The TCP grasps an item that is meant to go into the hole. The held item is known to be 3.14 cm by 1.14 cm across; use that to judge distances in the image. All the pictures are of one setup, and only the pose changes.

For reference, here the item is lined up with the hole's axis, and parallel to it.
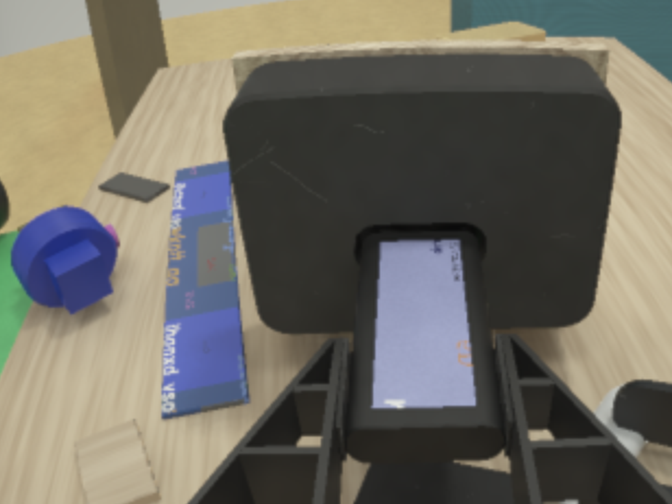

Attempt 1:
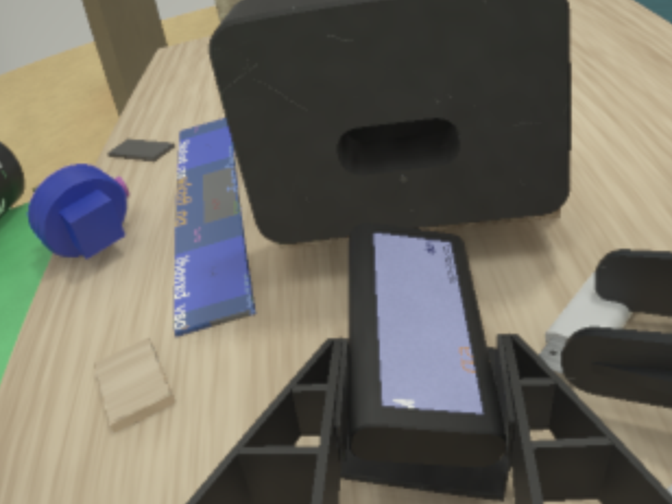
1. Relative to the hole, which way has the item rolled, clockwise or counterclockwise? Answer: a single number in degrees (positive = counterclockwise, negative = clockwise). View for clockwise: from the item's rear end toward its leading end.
-18.3

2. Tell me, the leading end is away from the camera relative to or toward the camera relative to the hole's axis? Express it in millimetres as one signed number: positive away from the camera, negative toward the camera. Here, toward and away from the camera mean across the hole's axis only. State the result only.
14.7

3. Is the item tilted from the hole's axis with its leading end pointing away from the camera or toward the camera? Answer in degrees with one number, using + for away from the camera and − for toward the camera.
-0.2
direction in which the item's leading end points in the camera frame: [-0.10, -0.69, 0.72]

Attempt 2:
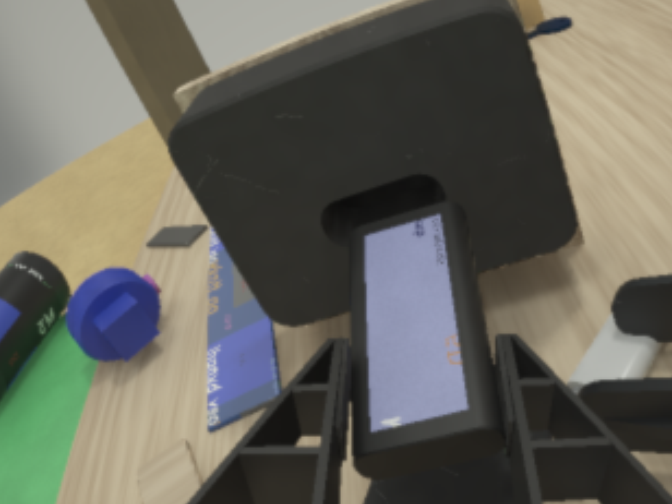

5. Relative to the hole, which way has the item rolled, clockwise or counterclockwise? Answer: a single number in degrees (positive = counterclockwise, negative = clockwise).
-2.1

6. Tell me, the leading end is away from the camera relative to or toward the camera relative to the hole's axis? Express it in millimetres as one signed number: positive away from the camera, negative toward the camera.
-1.2

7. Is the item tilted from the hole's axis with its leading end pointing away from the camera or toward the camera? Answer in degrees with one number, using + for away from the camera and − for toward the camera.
-8.6
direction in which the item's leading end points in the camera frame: [-0.09, -0.77, 0.63]
